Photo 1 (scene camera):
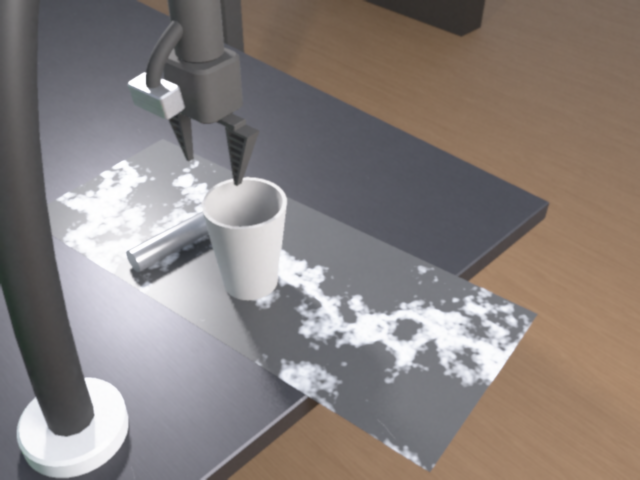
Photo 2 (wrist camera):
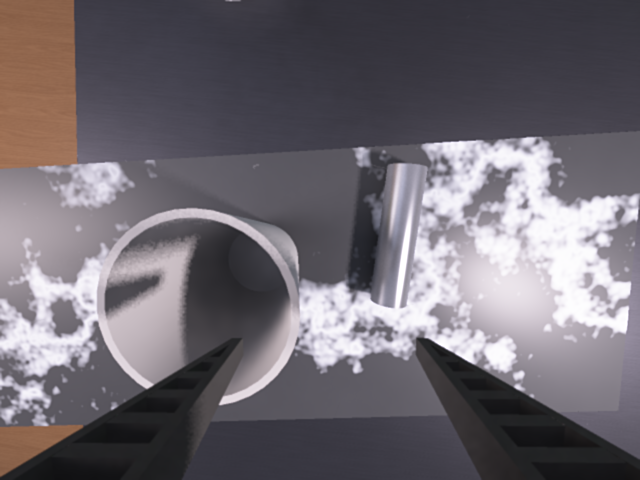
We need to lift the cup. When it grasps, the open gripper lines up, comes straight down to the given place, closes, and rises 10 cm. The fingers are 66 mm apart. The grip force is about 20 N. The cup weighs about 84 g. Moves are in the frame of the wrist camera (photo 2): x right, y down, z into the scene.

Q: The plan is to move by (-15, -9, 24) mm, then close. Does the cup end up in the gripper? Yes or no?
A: Yes
